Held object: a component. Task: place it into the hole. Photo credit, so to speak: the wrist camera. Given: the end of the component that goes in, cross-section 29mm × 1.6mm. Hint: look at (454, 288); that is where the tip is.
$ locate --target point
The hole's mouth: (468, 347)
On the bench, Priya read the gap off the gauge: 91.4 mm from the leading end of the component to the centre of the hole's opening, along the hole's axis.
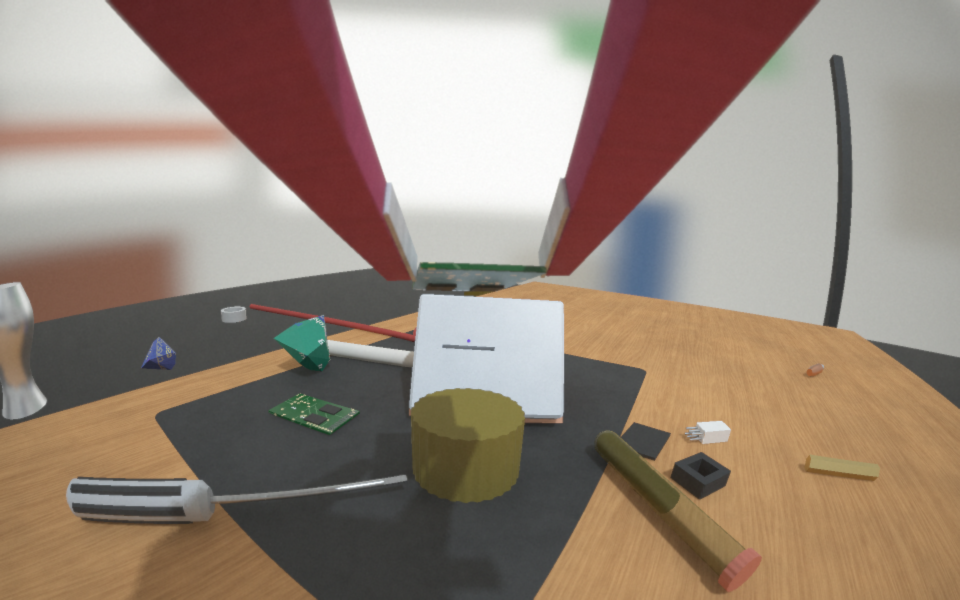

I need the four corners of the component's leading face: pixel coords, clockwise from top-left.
(412, 285), (496, 287), (496, 291), (411, 290)
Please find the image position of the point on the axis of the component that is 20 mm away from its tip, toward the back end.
(464, 281)
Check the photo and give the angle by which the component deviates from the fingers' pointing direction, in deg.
19 degrees
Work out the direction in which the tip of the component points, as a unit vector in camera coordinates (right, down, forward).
[-0.21, 0.06, 0.98]
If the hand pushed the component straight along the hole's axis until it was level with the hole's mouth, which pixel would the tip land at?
(464, 348)
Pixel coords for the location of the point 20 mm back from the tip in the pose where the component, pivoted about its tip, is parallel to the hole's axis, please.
(450, 263)
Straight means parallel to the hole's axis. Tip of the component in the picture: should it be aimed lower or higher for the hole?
lower
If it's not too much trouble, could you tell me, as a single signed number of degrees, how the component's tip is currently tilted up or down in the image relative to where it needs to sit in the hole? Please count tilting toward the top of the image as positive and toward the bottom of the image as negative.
+15°
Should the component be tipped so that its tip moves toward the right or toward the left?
Its tip should move toward the right.
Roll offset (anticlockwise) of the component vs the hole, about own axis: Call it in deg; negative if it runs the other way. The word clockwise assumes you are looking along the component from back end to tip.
5
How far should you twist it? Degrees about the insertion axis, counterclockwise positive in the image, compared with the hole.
-5
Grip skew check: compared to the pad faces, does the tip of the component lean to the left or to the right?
Left
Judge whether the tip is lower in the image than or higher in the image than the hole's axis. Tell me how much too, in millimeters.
Lower, 0.4 mm
